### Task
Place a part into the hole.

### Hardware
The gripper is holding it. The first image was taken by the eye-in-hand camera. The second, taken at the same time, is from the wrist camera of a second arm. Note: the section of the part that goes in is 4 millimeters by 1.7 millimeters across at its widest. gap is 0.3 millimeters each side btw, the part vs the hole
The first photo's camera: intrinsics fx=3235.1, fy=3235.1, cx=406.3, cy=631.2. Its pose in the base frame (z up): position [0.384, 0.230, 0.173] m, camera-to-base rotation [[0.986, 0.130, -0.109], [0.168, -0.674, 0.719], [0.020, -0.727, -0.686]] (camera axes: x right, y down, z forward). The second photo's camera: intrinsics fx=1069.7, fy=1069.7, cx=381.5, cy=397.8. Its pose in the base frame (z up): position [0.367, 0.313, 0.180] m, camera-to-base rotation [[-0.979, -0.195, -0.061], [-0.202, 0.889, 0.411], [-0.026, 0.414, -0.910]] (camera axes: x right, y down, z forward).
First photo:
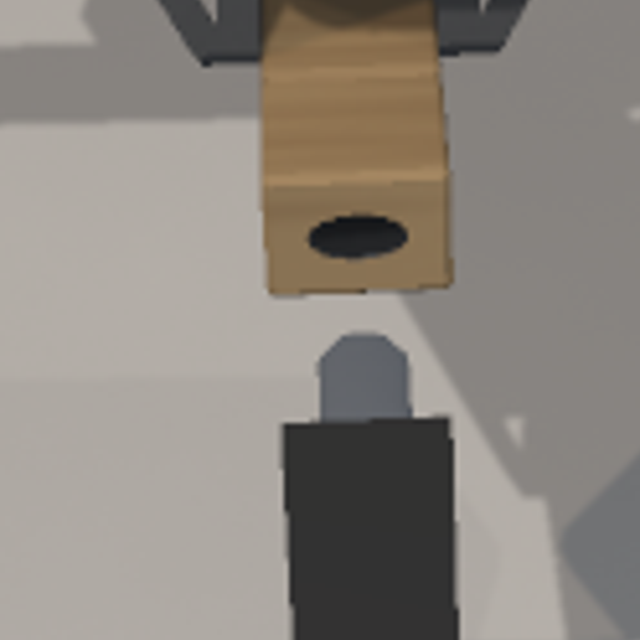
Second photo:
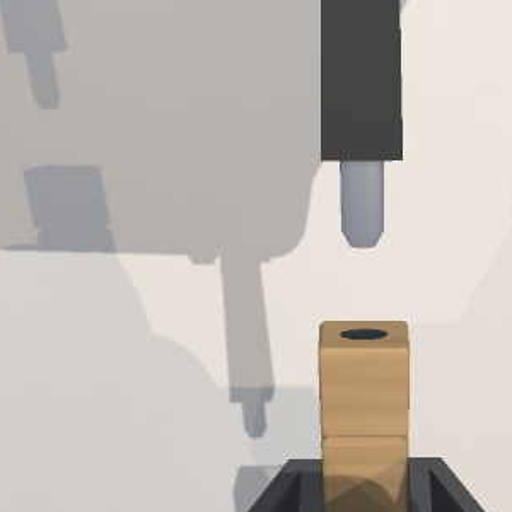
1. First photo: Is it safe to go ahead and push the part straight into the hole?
Yes. It's lined up and straight, so slide it straight in.
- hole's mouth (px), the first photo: x=358, y=237
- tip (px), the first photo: x=362, y=342
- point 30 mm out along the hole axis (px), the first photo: x=374, y=614
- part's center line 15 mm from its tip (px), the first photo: x=371, y=533
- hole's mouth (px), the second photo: x=363, y=334
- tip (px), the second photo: x=362, y=246
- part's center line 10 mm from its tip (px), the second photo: x=361, y=142
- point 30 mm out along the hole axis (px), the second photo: x=360, y=18
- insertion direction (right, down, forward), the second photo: [0.00, 0.86, 0.52]
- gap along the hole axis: 9.4 mm
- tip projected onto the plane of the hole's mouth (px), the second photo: x=363, y=334
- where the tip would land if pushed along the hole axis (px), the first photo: x=358, y=237
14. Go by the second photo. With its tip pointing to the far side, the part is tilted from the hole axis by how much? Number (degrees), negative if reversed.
0
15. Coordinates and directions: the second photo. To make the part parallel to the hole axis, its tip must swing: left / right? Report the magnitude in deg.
0°
